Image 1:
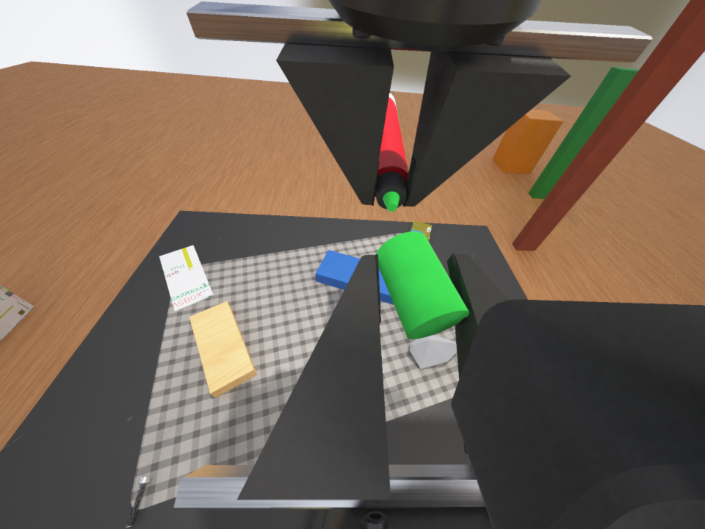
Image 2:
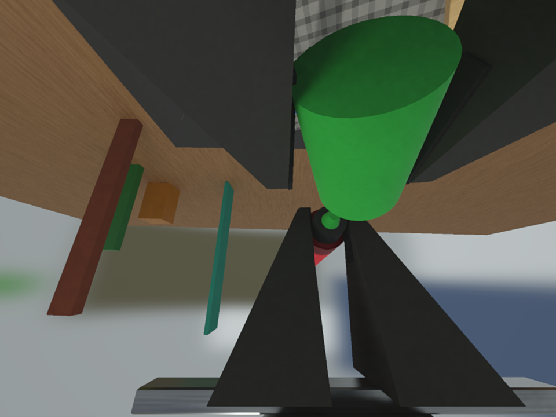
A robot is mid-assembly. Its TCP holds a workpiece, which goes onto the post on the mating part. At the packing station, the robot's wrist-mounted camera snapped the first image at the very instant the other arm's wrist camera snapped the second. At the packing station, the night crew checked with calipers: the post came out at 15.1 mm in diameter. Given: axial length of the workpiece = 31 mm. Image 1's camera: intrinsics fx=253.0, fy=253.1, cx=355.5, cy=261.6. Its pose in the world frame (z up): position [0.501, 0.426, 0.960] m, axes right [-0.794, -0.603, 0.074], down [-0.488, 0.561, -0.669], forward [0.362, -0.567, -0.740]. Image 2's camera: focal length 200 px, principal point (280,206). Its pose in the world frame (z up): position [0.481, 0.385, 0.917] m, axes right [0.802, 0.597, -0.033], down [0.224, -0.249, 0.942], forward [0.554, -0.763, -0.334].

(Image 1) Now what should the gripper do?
Tilt the workpiece's back end 16 deg left and 7 deg to the near side, pivoting on its leading end. Move the workpiece 1 mm left and 2 mm to the far side. Then push it straight on.
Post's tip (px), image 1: (392,207)
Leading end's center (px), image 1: (400,249)
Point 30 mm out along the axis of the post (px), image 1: (398,260)
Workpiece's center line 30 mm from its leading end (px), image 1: (436,323)
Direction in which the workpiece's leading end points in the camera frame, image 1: [-0.28, -0.80, 0.53]
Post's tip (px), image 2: (334,214)
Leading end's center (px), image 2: (357,185)
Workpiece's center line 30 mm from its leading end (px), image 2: (363,67)
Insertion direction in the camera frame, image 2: [0.00, 0.41, 0.91]
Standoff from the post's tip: 27 mm
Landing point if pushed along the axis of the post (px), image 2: (332,220)
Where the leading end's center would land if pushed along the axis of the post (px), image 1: (395,203)
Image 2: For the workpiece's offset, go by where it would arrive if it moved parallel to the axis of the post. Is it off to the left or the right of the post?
left
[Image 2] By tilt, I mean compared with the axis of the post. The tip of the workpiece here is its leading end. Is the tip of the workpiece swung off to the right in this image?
Yes.
